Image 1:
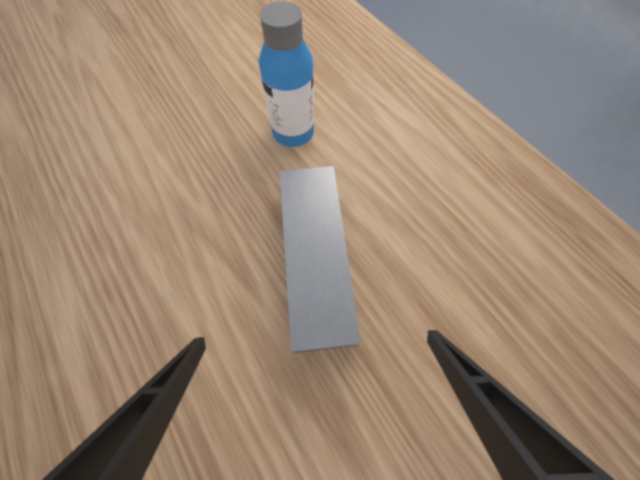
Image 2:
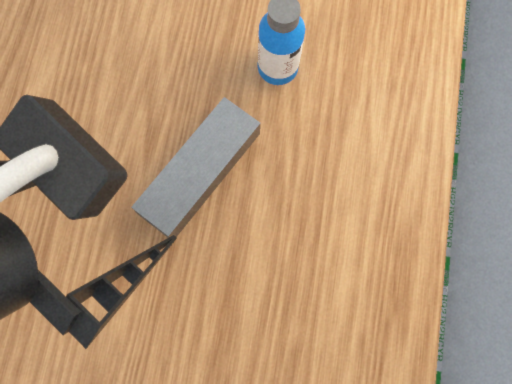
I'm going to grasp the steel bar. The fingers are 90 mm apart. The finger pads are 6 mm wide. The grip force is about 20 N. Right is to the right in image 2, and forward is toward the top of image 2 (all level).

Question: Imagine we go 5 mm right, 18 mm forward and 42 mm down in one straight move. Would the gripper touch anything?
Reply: No.
